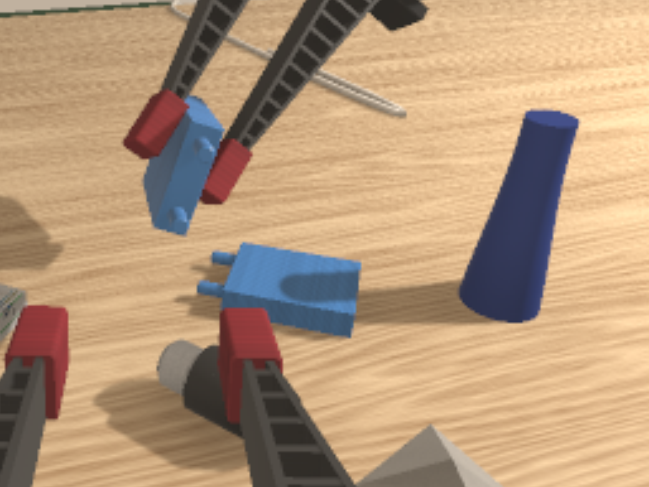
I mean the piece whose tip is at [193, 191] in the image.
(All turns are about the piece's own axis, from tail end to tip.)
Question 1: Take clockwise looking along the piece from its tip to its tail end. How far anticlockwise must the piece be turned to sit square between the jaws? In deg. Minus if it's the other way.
-19
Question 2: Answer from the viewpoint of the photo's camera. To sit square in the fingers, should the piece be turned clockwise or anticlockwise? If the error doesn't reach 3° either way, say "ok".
clockwise
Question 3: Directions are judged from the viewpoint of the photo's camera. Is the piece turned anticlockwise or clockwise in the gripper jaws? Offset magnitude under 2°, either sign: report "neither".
anticlockwise
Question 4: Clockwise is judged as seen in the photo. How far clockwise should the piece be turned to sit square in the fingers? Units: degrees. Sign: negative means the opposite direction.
19
